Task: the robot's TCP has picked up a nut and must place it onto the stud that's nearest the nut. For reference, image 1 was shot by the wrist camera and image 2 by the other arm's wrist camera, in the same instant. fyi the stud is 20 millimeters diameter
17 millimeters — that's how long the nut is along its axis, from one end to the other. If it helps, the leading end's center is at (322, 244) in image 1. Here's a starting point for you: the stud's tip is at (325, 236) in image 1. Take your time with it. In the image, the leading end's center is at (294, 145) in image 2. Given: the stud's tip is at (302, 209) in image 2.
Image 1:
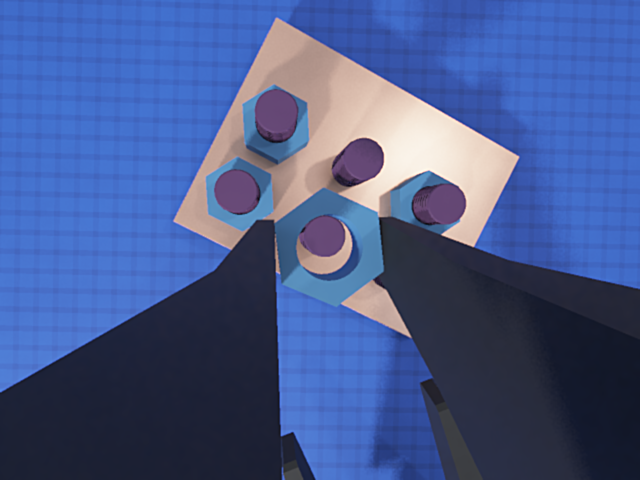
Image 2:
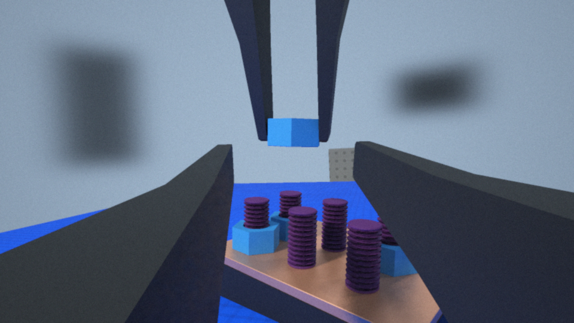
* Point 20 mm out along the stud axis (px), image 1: (331, 238)
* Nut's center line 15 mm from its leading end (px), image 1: (329, 247)
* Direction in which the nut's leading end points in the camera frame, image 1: [-0.10, -0.05, 0.99]
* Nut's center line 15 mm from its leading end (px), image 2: (294, 122)
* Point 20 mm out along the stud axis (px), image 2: (303, 179)
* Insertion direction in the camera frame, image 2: [-0.02, 1.00, 0.09]
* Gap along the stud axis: 4.22 cm
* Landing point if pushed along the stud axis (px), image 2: (293, 209)
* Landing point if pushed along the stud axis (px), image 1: (311, 239)

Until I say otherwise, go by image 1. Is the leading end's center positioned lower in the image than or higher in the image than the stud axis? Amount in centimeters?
Lower, 0.14 cm

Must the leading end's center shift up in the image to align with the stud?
Yes

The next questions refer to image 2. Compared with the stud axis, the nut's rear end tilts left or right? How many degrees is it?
0 deg
